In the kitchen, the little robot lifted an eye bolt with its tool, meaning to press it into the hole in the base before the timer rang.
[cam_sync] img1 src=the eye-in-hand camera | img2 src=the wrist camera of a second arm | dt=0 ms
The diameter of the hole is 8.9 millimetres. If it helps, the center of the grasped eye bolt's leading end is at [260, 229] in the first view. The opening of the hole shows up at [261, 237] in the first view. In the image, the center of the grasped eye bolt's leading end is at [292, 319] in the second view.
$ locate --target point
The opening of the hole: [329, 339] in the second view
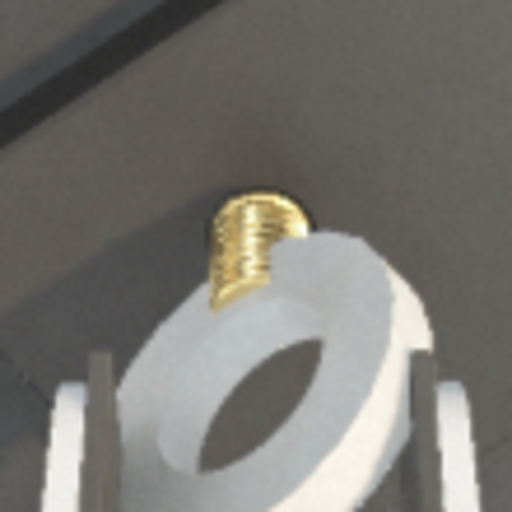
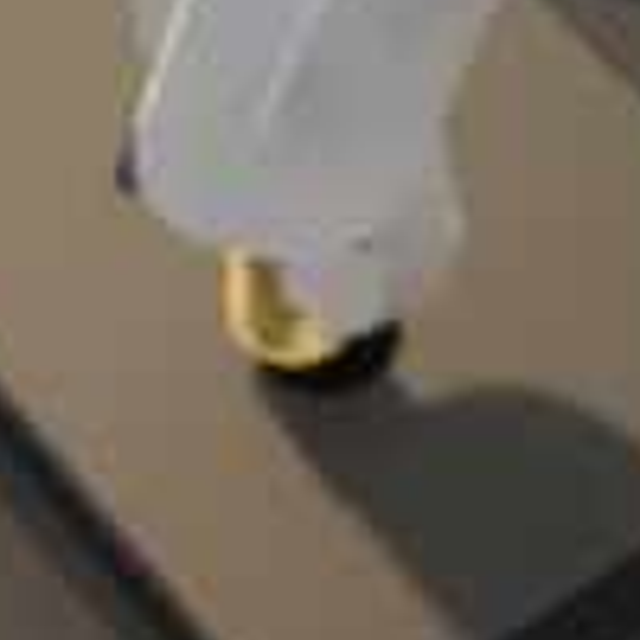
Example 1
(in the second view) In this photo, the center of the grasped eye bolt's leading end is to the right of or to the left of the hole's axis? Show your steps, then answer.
Leading end at [292, 319], hole at [329, 339]
Gap along the axis ≈ 2.2 mm
Pushed straight in, it lands at [297, 340]
Its miss has a component of 31.0 px to the left
Scale that way ≈ 15.76 px/mm
Offset = 31.0 / 15.76 = 2.0 mm
So: left
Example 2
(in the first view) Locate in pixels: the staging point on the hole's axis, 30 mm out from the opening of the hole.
[243, 465]
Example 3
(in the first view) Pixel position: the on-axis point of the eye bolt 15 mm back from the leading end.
[259, 359]
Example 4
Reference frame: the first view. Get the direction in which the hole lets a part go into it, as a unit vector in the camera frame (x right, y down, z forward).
[0.03, -0.32, 0.95]
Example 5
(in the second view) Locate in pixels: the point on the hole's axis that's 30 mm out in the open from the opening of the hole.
[245, 10]
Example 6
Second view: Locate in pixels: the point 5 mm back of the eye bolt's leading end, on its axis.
[292, 267]
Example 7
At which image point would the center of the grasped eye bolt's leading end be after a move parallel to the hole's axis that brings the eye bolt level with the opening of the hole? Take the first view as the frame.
[261, 215]
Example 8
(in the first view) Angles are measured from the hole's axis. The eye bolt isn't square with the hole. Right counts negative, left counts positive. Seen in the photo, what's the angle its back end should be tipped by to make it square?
3°
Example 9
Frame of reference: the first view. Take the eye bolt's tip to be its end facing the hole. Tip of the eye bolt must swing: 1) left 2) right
2
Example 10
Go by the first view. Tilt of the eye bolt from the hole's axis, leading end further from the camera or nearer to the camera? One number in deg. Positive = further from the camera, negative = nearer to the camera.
-9
